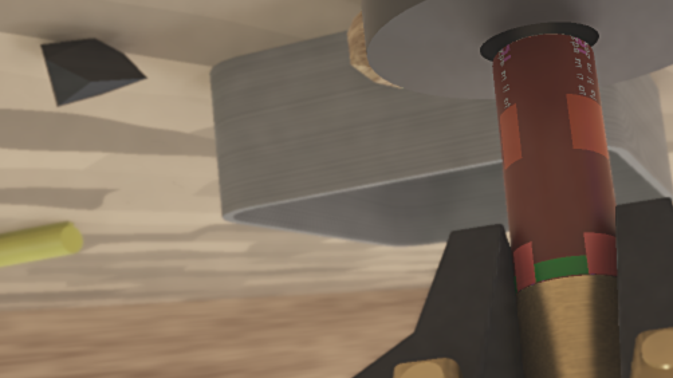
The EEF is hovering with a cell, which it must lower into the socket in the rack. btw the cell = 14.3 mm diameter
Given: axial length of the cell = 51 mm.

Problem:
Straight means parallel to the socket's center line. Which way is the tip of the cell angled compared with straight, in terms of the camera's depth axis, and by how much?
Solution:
Away from the camera, 12°

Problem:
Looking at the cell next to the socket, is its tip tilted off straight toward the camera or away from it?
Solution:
Its tip is tilted off away from the camera.

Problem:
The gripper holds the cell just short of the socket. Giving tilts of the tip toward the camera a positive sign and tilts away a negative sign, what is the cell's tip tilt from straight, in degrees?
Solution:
-12°

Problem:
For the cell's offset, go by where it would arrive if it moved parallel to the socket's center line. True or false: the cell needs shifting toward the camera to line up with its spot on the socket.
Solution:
True
